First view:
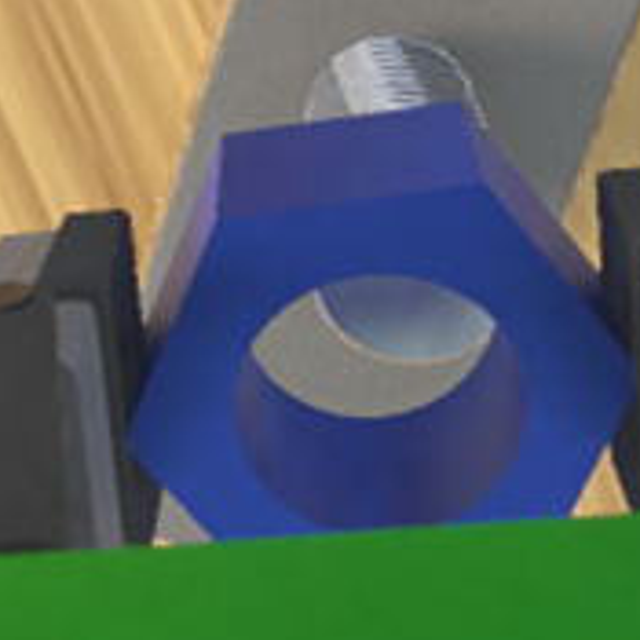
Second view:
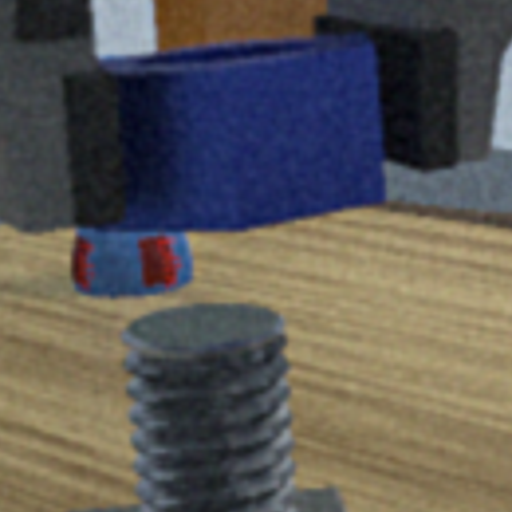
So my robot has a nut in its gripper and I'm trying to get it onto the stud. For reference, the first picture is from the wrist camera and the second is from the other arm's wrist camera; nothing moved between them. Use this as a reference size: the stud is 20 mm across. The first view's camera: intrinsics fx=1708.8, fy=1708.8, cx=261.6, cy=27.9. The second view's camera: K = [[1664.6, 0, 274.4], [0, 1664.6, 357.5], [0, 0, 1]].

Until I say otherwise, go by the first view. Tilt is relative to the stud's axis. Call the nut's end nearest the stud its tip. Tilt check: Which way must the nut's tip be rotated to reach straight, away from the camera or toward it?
The tip must be rotated 3° away from the camera.
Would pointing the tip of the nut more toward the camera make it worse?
Yes
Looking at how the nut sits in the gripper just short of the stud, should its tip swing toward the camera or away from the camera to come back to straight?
Its tip should swing 3° away from the camera.
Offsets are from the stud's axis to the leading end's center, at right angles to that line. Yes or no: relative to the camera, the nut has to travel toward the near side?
No
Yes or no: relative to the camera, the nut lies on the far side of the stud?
No
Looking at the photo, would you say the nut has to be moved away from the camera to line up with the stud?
Yes
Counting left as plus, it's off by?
4.3 mm
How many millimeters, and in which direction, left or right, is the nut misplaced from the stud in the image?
4.3 mm, left
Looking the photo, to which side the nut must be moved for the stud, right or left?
Right
